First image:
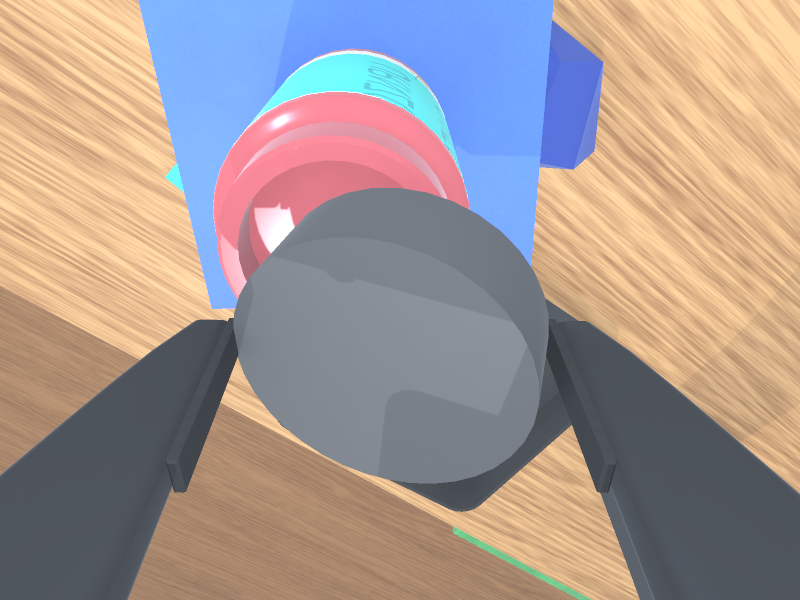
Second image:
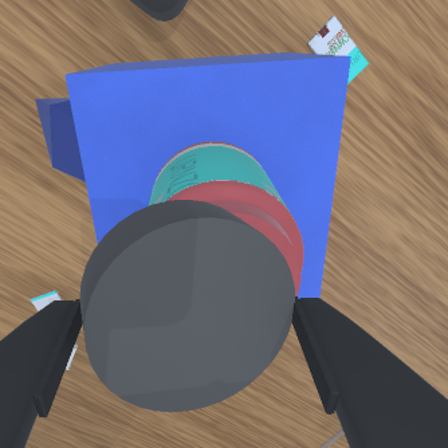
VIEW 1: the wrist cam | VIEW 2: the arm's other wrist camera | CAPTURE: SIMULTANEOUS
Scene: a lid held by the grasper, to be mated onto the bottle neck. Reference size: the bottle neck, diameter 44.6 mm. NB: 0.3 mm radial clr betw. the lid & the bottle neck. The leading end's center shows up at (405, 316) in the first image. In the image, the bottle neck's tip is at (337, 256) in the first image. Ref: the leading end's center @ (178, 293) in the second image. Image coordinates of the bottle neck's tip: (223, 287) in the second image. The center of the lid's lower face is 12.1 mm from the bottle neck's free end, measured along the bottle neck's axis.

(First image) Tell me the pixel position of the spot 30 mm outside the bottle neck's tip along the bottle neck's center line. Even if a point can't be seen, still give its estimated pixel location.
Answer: (319, 351)
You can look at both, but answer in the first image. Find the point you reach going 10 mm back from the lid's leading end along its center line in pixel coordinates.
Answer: (388, 352)
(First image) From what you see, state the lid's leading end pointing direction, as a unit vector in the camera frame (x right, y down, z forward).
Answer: [0.28, -0.56, 0.78]
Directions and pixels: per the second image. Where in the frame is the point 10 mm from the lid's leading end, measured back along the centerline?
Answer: (189, 312)
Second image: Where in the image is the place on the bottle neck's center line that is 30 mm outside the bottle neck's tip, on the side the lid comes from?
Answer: (234, 356)
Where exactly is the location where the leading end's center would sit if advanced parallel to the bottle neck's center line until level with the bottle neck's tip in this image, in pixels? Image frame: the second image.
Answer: (179, 271)
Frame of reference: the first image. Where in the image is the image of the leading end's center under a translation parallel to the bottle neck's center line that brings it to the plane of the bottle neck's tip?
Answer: (404, 282)
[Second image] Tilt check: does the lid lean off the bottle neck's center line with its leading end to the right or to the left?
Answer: left
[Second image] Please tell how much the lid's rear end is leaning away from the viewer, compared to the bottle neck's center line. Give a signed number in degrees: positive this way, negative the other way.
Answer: -4
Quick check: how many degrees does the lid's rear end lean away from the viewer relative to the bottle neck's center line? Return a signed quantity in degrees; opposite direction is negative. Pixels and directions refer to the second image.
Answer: -4
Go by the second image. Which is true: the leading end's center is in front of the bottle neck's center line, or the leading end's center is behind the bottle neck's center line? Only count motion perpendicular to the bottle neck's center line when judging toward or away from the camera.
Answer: in front
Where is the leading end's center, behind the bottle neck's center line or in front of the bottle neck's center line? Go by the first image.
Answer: behind
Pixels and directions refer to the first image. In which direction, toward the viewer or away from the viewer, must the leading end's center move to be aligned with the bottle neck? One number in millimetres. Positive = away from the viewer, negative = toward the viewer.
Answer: -4
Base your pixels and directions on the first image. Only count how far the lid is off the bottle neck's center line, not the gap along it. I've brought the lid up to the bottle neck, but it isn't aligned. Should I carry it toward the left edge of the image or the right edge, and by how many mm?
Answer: The left edge, 13 mm
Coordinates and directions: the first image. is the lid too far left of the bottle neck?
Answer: no
